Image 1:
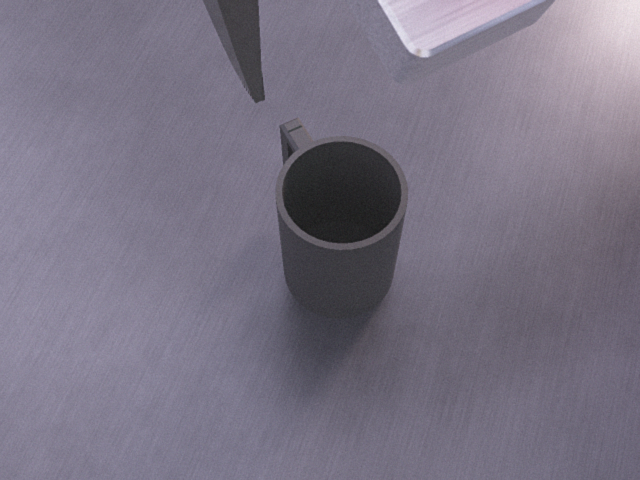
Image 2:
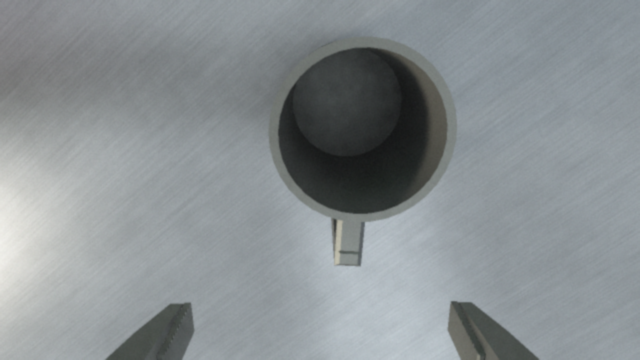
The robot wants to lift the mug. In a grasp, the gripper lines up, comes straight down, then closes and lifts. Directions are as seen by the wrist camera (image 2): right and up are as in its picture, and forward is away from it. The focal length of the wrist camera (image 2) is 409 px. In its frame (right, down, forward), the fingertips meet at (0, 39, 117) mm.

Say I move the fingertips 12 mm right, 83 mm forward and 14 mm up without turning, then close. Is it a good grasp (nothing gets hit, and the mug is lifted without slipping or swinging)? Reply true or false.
true

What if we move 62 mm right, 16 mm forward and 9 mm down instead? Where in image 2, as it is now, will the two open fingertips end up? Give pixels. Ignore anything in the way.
(398, 327) and (623, 326)

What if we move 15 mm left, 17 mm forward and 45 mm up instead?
(163, 162) and (386, 161)

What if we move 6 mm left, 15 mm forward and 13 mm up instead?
(188, 259) and (414, 257)
